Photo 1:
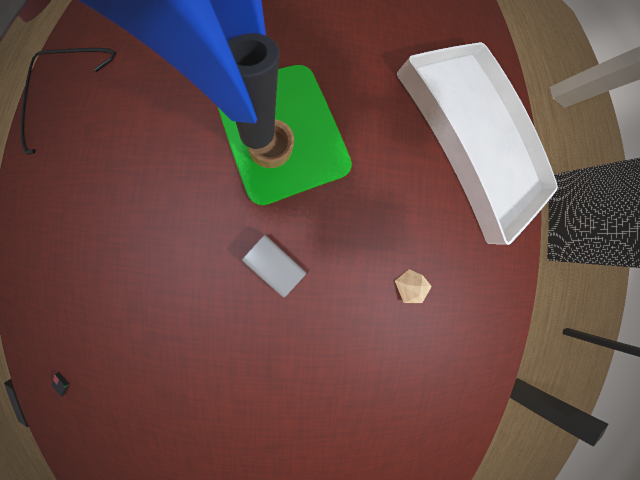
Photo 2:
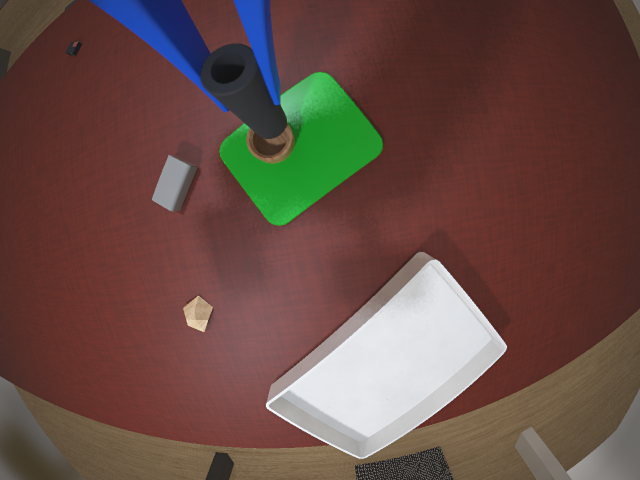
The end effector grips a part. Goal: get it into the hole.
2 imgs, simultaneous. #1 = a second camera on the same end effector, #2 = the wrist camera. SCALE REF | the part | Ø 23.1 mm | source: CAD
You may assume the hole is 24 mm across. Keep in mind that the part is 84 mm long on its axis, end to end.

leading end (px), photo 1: [256, 132]
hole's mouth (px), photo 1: [270, 139]
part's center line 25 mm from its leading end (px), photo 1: [255, 116]
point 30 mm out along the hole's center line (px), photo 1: [271, 121]
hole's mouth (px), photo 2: [269, 137]
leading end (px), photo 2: [269, 122]
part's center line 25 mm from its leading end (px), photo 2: [261, 111]
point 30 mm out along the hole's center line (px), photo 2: [258, 127]
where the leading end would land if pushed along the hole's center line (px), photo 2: [270, 123]
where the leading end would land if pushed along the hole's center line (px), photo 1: [257, 134]
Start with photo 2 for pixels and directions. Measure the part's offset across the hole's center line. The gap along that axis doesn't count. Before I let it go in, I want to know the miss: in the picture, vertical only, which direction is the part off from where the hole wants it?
Up
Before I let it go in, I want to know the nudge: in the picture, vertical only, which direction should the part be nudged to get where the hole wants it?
Down
